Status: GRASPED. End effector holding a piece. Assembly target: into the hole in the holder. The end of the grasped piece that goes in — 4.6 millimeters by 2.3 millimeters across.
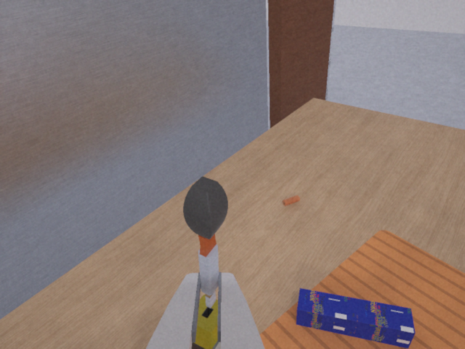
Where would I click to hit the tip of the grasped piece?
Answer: x=210, y=304
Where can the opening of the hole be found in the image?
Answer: x=207, y=312
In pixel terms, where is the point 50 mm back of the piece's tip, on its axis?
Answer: x=206, y=223
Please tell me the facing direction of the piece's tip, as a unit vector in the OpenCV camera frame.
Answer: [0.00, 0.81, 0.59]
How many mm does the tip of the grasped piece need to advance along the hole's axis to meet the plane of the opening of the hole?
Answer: 6.1 mm
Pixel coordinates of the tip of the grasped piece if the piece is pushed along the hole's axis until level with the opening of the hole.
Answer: x=211, y=313
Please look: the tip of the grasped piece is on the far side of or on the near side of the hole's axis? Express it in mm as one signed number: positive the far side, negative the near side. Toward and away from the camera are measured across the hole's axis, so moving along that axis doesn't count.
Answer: -0.7
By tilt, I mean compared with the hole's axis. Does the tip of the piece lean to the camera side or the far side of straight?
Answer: It leans to the far side, by 7°.
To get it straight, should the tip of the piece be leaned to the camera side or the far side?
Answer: Lean it 7° to the camera side.
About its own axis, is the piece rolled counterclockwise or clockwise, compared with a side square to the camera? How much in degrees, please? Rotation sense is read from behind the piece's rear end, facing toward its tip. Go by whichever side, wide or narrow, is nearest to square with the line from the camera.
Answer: Hard to tell from this view: probably between 55 deg clockwise and 26 deg clockwise. I'd look again from closer, or from another side.
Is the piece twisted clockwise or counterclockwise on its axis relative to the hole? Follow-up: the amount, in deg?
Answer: Hard to tell from this view: probably between 14 deg clockwise and 14 deg counterclockwise. I'd look again from closer, or from another side.
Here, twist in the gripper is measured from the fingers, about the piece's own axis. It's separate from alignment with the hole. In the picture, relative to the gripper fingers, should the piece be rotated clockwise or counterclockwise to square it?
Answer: It should be rotated counterclockwise.
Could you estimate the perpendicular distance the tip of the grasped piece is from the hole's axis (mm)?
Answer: 1.8 mm
